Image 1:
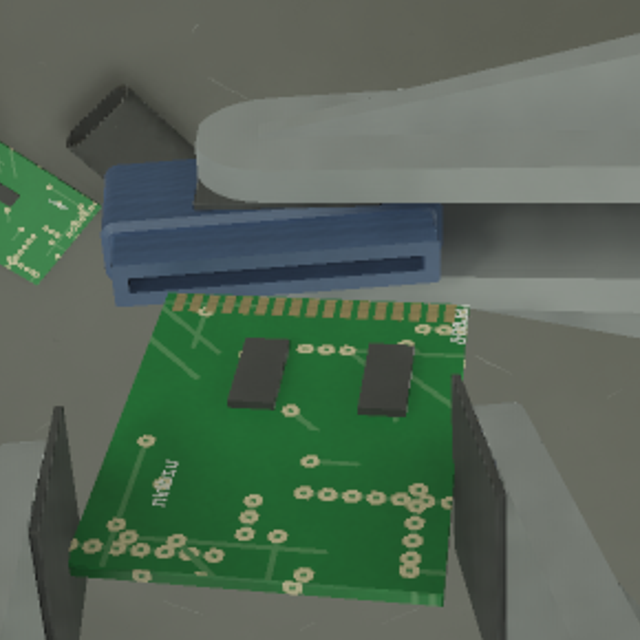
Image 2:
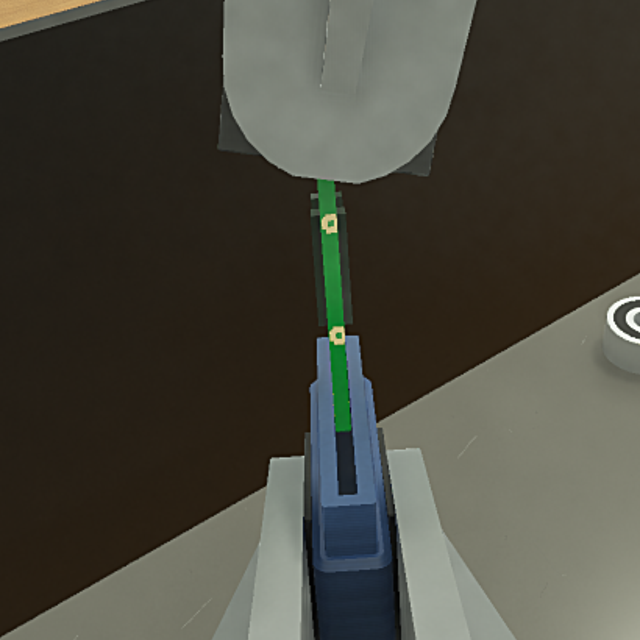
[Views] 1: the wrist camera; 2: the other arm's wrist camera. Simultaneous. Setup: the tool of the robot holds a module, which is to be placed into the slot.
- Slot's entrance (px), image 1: (276, 274)
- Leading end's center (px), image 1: (315, 303)
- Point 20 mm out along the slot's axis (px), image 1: (287, 371)
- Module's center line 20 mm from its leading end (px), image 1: (291, 407)
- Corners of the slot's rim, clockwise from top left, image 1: (127, 278), (424, 255), (424, 270), (129, 293)
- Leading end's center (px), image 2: (339, 380)
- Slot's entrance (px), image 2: (342, 409)
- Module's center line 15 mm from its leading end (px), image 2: (330, 256)
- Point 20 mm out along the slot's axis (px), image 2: (332, 263)
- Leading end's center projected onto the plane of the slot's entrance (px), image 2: (342, 427)
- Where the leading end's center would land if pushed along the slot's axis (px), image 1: (311, 272)

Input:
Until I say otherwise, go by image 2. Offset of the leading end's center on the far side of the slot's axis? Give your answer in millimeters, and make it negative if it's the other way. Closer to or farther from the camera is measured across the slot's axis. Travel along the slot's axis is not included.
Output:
-4.3

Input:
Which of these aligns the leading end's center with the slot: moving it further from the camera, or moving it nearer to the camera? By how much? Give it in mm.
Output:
4.3 mm further

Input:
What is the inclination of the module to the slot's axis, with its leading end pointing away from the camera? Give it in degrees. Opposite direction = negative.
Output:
-12

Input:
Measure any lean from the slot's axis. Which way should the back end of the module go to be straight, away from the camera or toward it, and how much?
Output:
Toward the camera, 12 degrees.
